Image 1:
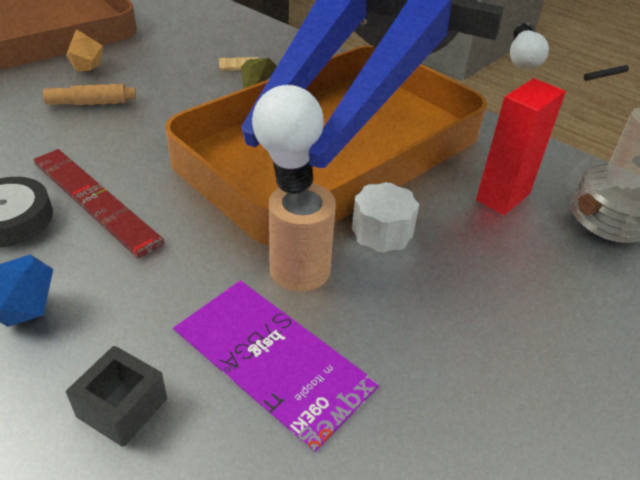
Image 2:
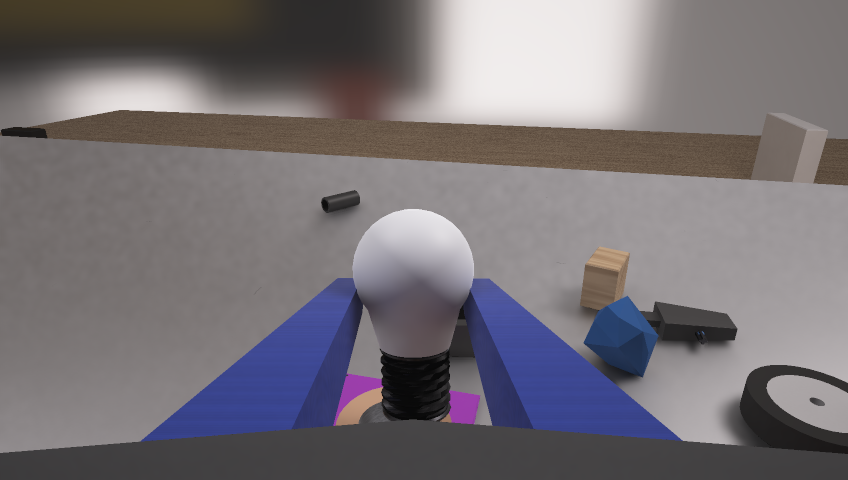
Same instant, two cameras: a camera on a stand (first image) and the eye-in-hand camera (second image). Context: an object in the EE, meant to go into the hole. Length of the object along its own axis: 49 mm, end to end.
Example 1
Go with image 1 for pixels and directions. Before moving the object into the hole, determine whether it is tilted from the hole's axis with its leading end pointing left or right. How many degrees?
right, 5°

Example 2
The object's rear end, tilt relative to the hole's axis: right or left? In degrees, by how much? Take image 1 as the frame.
left, 5°

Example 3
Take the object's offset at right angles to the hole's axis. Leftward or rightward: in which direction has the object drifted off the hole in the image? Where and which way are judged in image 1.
Leftward

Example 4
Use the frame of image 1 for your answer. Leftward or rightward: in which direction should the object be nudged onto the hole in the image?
Rightward

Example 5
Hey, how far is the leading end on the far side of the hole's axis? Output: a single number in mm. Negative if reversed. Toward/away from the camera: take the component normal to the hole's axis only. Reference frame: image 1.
5.9

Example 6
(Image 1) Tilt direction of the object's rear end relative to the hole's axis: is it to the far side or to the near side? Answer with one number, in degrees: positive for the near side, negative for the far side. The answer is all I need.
12
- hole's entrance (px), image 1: [302, 202]
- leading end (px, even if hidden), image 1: [295, 180]
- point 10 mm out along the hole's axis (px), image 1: [302, 184]
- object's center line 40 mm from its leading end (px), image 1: [286, 112]
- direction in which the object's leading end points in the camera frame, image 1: [0.05, 0.60, 0.80]
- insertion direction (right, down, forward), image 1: [-0.04, 0.75, 0.66]
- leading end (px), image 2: [416, 410]
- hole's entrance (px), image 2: [393, 423]
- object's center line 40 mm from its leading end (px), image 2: [412, 248]
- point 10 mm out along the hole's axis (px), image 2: [392, 391]
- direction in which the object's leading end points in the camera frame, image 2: [0.02, 0.99, 0.16]
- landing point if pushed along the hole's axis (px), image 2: [416, 433]
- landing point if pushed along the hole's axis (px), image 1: [294, 193]
